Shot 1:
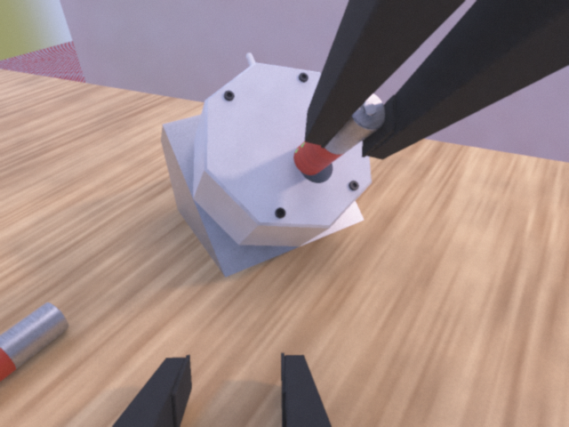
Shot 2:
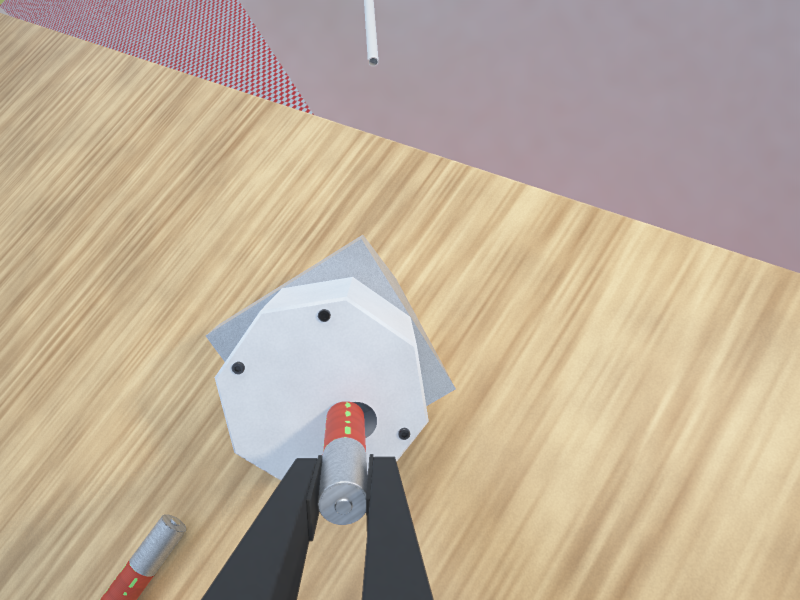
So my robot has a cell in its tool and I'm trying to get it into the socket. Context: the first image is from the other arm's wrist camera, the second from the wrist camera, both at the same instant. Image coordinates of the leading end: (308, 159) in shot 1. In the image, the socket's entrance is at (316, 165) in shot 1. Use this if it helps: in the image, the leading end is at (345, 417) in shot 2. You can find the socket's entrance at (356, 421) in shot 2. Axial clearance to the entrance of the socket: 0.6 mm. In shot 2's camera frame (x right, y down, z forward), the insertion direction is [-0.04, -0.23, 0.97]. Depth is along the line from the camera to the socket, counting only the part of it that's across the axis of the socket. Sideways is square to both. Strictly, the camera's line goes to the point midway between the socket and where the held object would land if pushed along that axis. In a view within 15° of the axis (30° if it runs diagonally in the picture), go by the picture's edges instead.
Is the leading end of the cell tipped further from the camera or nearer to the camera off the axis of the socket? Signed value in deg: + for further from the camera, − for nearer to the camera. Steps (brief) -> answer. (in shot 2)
If it were straight, the cell would be seen about 27° from end-on
It's seen about 28° from end-on
Its tail end leans 28 - 27 = 1° further from the camera, so its leading end points nearer to the camera
Final answer: -1
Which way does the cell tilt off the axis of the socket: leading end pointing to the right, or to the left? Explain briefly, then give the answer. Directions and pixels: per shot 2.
Leading end at (345, 417)
50 mm back along its center line: (343, 504)
If it were straight, that would be at (332, 500)
The difference has a component of 11.4 px to the right
At about 3.58 px/mm, that's 11.4 / 3.58 = 3.2 mm
Its tail end leans asin(3.2 / 50) = 4° that way, so its leading end points to the left
Final answer: Left
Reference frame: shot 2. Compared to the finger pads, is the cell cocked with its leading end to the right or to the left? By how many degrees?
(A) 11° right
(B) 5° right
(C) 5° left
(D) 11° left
C
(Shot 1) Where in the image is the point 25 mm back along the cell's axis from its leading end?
(334, 138)
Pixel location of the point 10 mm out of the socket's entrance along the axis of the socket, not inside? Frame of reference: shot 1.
(324, 157)
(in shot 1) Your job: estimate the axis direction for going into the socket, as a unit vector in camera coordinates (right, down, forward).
[-0.30, 0.27, 0.92]
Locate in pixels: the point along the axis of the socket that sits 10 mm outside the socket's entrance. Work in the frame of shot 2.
(354, 434)
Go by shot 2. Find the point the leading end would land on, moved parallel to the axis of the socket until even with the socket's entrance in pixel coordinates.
(345, 417)
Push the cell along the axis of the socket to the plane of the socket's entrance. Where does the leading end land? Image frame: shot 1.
(307, 160)
